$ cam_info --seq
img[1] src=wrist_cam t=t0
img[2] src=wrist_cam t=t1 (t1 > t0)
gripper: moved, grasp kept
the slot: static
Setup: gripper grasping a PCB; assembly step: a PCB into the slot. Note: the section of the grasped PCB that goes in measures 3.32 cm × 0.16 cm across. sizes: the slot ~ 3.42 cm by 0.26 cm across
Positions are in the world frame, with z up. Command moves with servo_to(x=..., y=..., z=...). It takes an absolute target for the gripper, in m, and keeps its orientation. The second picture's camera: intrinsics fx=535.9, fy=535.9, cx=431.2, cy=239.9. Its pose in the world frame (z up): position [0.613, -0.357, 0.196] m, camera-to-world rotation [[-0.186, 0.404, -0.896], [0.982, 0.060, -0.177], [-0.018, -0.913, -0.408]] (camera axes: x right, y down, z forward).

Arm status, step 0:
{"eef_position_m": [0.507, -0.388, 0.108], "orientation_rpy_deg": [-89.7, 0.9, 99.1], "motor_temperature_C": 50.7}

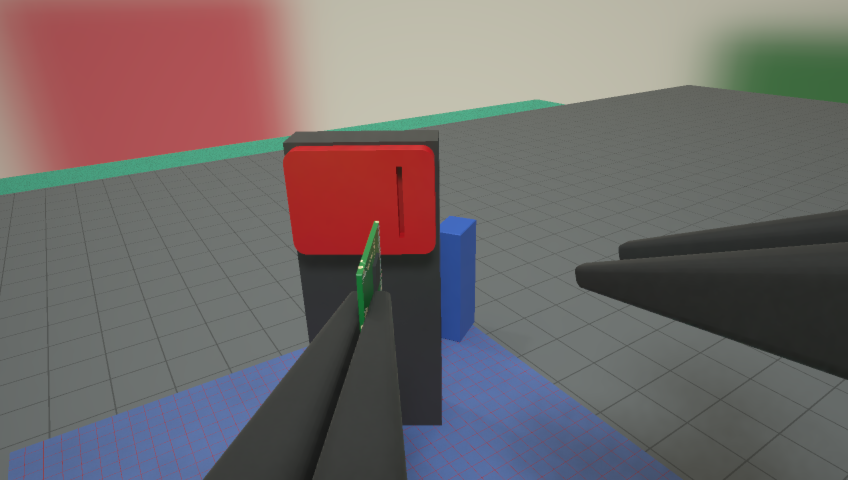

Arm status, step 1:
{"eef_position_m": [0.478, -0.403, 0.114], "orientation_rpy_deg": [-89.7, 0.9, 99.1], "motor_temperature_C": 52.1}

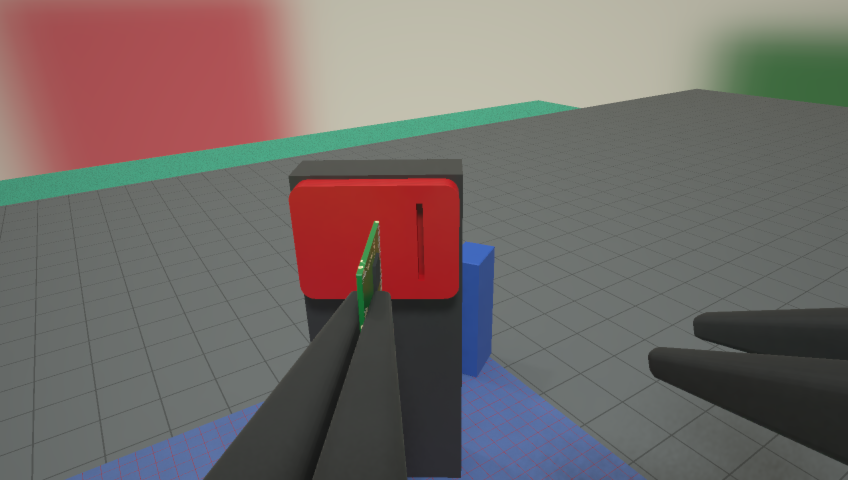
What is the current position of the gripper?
[0.478, -0.403, 0.114]

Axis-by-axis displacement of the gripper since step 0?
[-0.029, -0.015, 0.006]
